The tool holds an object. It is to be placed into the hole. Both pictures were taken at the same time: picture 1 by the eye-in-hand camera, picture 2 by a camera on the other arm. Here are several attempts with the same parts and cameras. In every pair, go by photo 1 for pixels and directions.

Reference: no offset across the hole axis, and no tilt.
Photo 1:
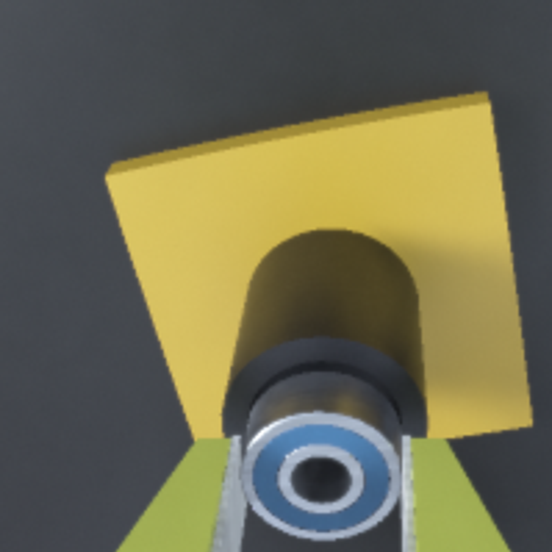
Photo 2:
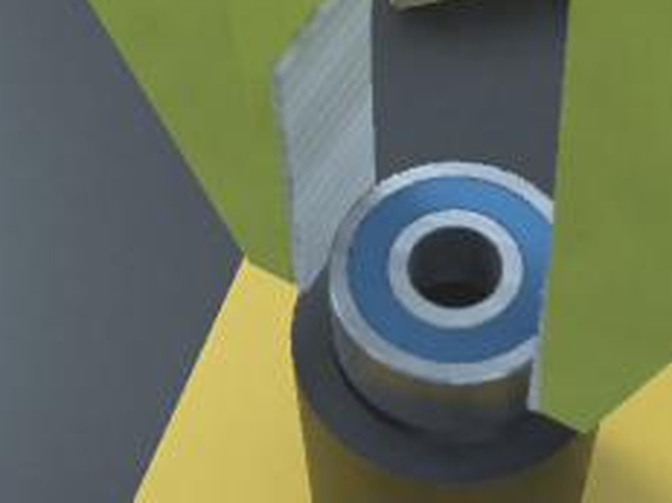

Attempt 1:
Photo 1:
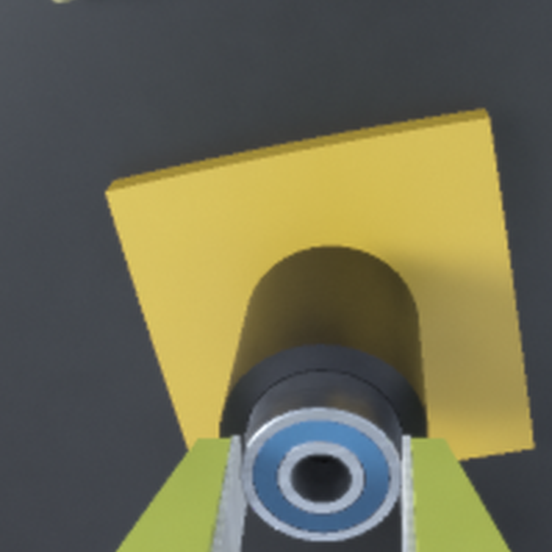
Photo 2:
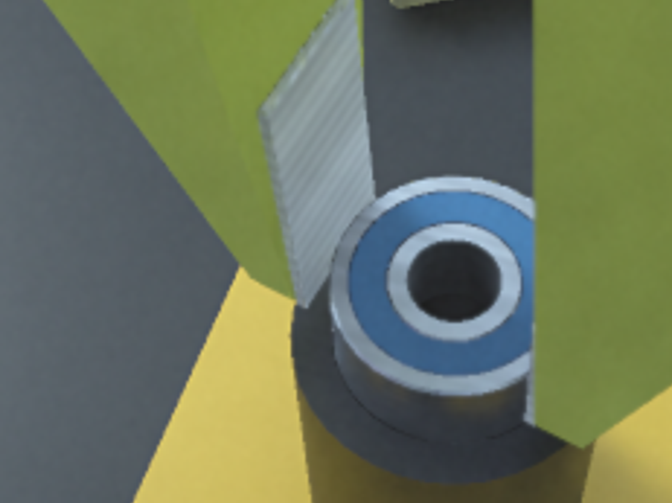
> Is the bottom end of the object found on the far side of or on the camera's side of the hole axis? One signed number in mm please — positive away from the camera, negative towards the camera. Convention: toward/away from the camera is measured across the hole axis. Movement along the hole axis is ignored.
+0.1
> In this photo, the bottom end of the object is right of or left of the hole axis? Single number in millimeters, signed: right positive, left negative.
0.0
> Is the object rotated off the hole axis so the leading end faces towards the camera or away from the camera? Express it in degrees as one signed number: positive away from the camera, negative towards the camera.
0
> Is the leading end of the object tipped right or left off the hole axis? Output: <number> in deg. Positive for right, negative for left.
0
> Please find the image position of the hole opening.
(323, 437)
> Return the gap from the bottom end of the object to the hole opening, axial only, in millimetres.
0.2 mm

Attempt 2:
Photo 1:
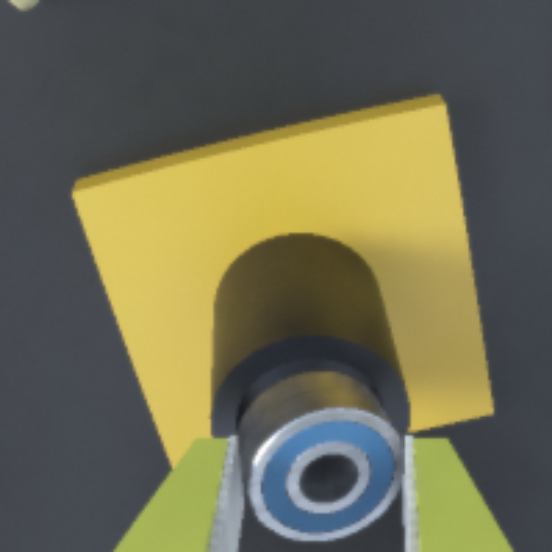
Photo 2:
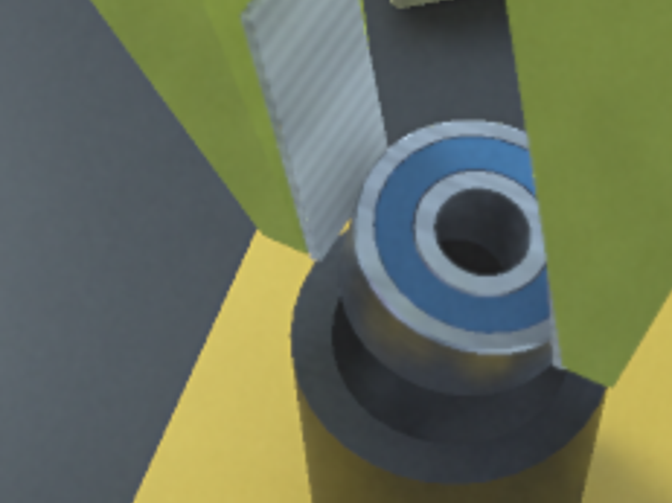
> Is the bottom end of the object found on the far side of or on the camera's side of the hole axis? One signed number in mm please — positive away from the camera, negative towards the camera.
-2.1
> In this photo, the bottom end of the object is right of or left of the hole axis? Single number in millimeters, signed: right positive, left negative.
-0.3
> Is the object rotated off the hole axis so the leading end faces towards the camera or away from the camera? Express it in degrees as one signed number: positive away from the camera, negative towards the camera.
0
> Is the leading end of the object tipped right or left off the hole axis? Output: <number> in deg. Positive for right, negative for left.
-10
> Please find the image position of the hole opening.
(311, 423)
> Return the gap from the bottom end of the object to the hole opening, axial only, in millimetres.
7.1 mm
